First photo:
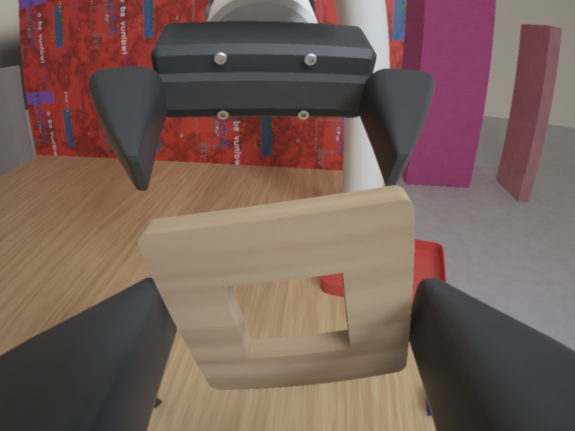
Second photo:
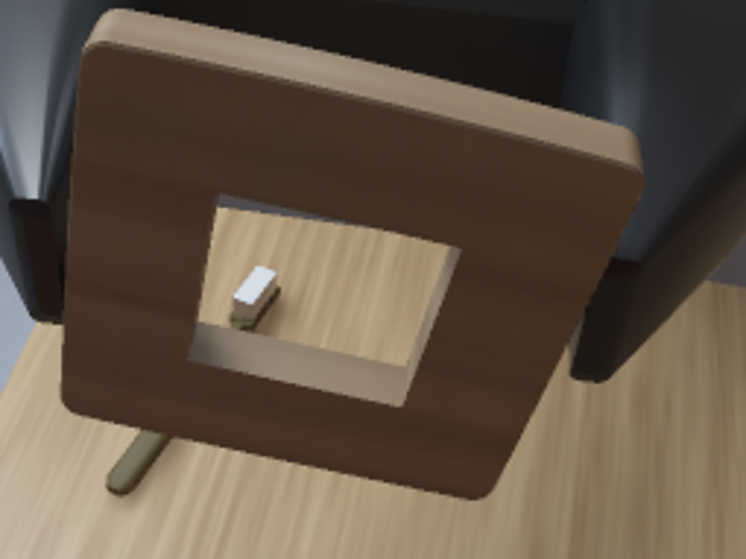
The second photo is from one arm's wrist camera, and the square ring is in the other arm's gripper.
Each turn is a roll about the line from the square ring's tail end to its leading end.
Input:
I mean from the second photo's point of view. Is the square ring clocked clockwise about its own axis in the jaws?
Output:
yes
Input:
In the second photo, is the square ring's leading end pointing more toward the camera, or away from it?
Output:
toward
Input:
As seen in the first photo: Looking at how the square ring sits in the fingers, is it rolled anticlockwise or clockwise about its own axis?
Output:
anticlockwise
